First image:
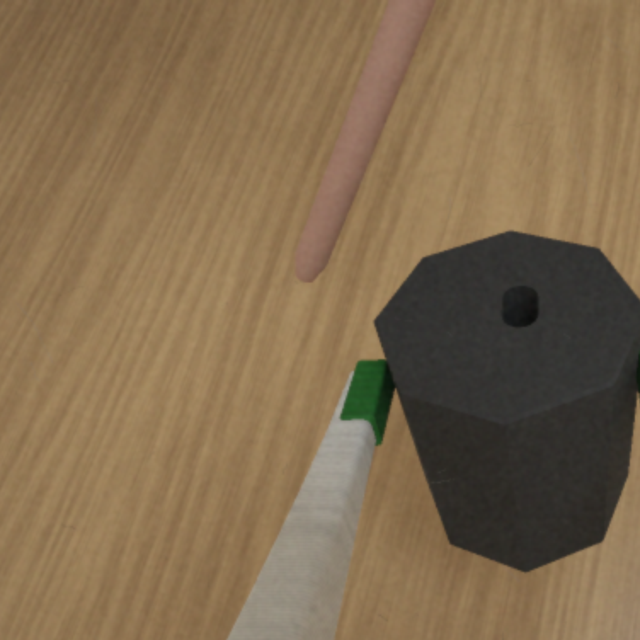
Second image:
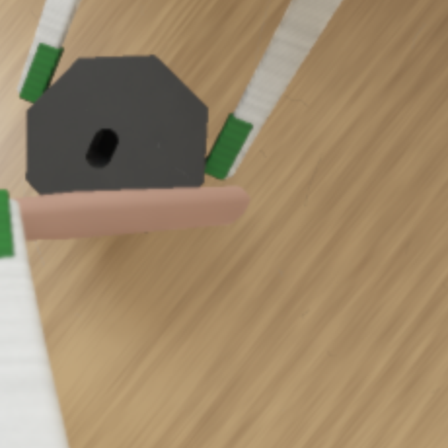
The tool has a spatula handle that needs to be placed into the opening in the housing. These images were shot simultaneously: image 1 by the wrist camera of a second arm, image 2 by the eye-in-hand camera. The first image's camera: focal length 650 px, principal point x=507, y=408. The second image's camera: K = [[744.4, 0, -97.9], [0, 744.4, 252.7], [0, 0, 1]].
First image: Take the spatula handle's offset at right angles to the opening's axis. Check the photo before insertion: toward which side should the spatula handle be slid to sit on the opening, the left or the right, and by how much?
The right, 33 mm
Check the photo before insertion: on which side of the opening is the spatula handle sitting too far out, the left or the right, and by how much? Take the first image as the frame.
The left, 33 mm
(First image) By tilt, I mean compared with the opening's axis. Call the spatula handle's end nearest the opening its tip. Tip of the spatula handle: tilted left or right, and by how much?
Left by 35°
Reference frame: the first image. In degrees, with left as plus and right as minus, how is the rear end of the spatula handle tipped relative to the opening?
-35°
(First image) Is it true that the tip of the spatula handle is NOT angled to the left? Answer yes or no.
no
